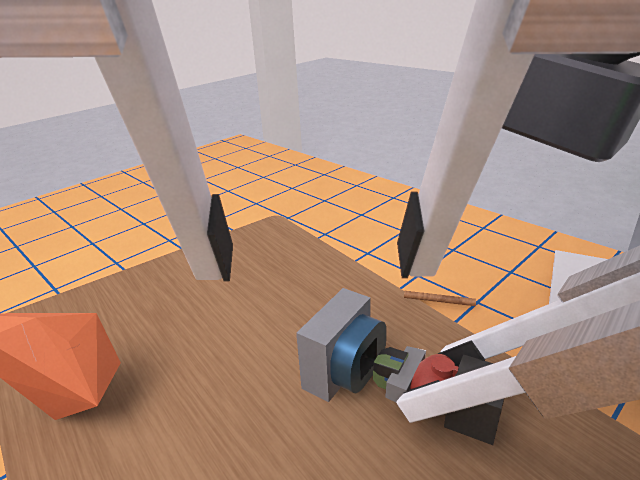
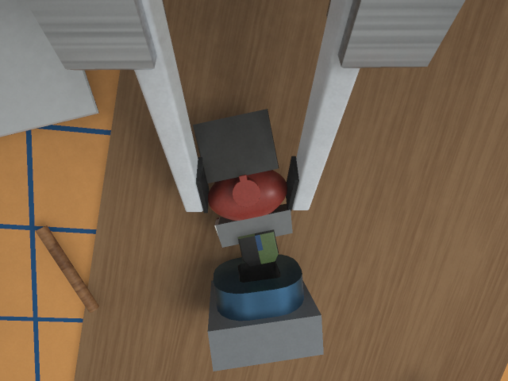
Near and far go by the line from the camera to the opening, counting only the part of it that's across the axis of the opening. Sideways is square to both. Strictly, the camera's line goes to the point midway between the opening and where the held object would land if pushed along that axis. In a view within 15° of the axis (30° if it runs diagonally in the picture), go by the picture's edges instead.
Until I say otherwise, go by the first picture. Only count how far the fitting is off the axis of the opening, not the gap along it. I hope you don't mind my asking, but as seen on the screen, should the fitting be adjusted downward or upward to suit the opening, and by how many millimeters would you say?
Upward, 0.7 mm
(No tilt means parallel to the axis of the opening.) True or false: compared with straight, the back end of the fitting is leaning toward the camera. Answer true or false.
false
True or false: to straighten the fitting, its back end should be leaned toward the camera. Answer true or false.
true
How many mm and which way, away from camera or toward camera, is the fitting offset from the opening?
1.8 mm toward the camera.
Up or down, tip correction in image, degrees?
Up 4°
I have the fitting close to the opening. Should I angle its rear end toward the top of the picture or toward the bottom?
Bottom
